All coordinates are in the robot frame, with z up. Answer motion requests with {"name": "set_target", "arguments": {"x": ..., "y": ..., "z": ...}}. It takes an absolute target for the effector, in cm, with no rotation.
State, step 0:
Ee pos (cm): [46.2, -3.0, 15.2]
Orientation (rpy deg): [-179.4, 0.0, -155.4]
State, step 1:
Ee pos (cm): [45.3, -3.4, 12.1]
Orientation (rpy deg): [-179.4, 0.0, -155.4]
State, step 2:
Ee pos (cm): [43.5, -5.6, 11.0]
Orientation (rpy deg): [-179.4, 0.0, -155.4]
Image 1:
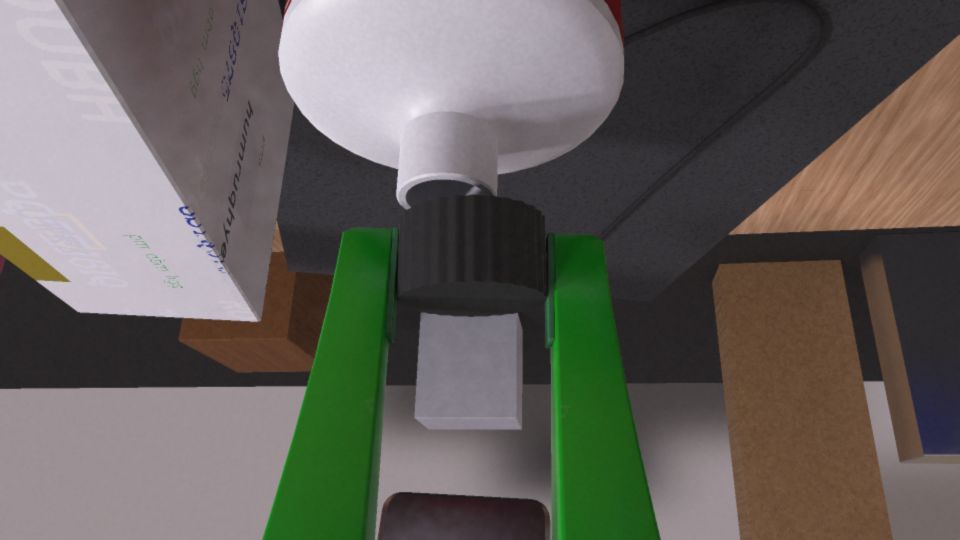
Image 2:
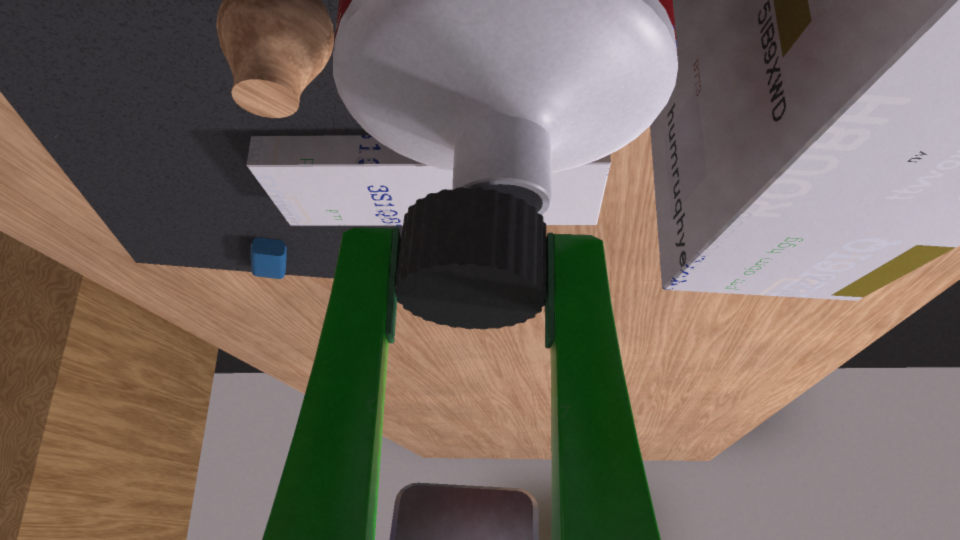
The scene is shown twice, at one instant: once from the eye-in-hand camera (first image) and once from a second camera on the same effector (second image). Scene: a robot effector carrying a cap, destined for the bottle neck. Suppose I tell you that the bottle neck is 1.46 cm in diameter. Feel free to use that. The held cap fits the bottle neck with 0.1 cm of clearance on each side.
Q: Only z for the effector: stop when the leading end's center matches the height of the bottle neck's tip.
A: {"name": "set_target", "arguments": {"x": 43.5, "y": -5.6, "z": 10.6}}

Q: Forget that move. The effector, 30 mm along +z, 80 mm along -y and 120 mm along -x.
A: {"name": "set_target", "arguments": {"x": 31.5, "y": -13.6, "z": 14.0}}
